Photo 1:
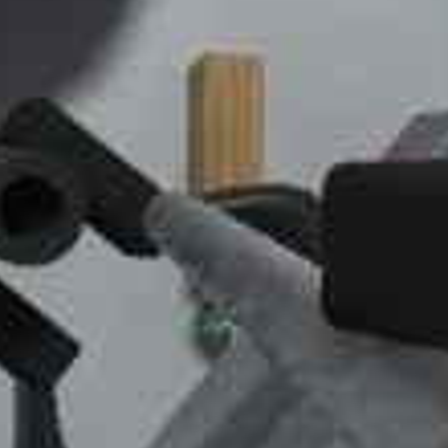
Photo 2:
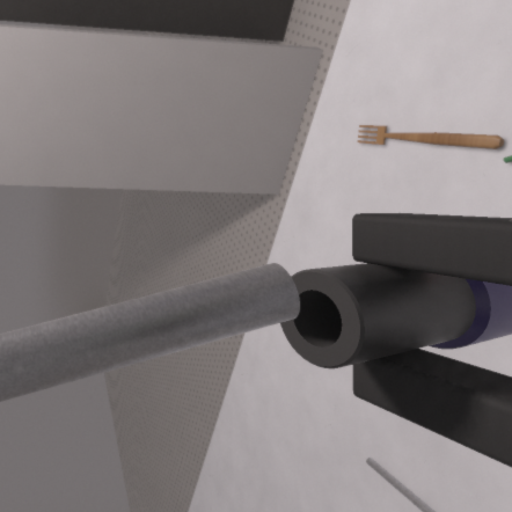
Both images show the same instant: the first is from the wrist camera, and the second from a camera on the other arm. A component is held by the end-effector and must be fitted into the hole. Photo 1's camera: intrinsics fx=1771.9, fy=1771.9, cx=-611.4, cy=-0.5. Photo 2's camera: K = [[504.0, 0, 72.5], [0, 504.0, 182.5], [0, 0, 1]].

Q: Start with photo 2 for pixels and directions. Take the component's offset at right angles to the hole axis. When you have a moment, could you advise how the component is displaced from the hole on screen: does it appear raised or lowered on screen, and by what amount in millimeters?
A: Raised, 4.3 mm
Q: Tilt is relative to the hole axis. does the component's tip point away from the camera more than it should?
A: no
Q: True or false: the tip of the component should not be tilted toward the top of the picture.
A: True
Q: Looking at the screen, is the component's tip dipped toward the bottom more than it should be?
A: No
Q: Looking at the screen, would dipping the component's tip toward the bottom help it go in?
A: Yes
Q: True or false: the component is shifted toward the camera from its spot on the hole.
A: True
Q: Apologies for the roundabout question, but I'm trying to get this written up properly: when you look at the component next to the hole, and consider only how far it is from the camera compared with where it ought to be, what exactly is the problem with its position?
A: It's too close to the camera
